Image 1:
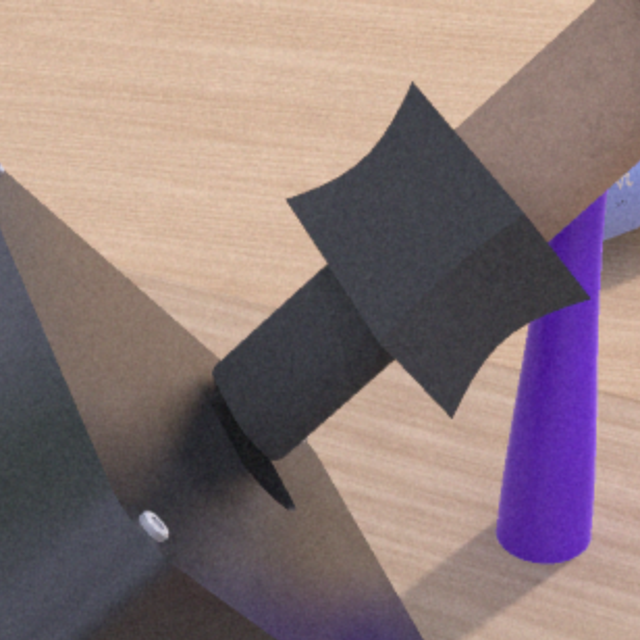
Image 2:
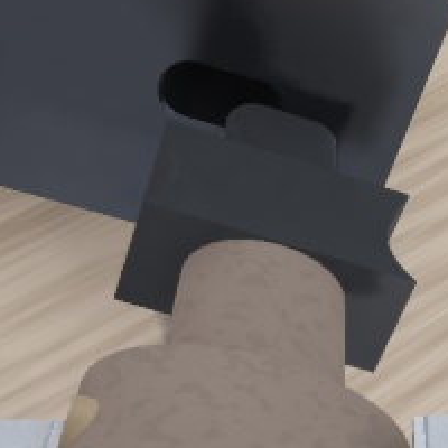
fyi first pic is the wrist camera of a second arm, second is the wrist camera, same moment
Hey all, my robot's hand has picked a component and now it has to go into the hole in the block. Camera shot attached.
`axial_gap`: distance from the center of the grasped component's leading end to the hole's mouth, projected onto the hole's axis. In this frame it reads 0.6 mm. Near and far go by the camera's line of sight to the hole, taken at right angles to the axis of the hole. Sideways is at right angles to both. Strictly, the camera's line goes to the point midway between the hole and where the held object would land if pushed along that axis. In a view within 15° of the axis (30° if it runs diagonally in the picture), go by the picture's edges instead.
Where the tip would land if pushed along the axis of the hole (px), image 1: (241, 418)

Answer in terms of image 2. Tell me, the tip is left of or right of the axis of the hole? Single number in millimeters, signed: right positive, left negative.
13.5

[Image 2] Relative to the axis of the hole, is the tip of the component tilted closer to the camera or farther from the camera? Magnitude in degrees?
1° closer
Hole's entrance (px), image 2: (222, 100)

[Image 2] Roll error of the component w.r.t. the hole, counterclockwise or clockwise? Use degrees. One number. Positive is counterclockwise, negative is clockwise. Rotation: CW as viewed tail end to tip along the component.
-1
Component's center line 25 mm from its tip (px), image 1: (354, 316)
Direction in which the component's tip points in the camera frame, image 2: [0.03, -0.53, 0.84]
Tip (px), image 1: (243, 415)

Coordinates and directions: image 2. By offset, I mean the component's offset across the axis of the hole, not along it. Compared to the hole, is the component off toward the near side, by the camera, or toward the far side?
Toward the far side, 5.4 mm.

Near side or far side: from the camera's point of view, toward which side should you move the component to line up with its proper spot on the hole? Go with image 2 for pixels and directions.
Near side
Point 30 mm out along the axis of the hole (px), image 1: (390, 328)
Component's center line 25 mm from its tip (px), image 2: (274, 196)
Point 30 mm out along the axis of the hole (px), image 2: (207, 169)
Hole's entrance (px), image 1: (253, 454)

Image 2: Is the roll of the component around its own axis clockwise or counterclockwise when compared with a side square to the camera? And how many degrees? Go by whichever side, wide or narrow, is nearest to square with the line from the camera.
12° clockwise
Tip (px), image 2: (281, 135)
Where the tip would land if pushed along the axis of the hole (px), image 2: (281, 133)

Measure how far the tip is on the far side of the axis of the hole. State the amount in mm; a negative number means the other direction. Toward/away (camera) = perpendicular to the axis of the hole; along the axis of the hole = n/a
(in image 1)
13.3

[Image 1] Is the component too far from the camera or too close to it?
Too far from the camera, by 13.3 mm.
